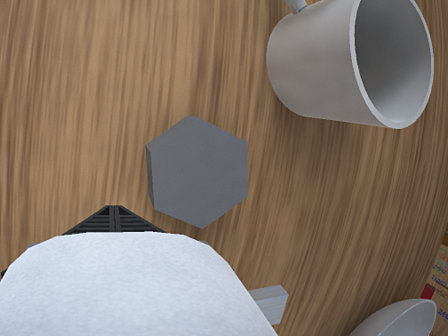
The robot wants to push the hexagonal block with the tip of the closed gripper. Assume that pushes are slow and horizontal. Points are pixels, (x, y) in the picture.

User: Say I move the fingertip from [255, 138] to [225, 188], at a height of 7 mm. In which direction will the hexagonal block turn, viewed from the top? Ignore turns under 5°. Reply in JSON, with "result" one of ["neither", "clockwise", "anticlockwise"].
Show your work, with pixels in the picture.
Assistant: In the picture, it goes mostly down.
The center of mass is at [196, 170].
The push's line passes right of the center of mass.
Pushing down, right of the center of mass, turns it clockwise.
Answer: {"result": "clockwise"}
